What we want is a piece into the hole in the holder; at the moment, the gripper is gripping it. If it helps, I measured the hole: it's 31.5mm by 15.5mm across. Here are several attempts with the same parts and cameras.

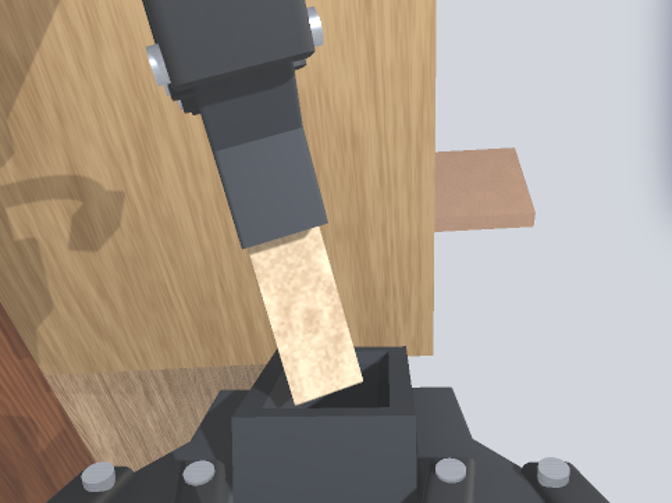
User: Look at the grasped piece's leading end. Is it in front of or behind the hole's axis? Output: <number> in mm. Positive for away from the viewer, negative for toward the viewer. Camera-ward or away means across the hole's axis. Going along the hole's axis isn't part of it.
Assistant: -4.4

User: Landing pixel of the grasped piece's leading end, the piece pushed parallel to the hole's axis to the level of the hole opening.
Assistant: (317, 383)

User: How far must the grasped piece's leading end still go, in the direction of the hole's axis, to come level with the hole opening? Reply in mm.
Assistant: 2.9 mm

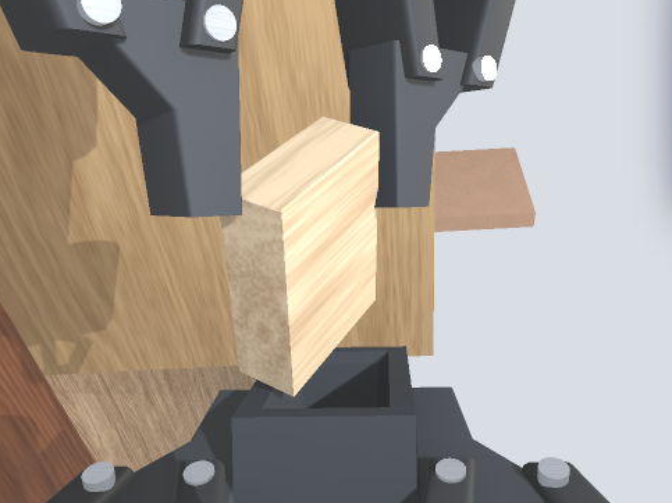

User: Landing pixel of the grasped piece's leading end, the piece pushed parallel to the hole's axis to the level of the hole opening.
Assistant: (312, 376)

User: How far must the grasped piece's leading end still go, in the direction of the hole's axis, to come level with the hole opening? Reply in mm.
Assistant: 7.5 mm
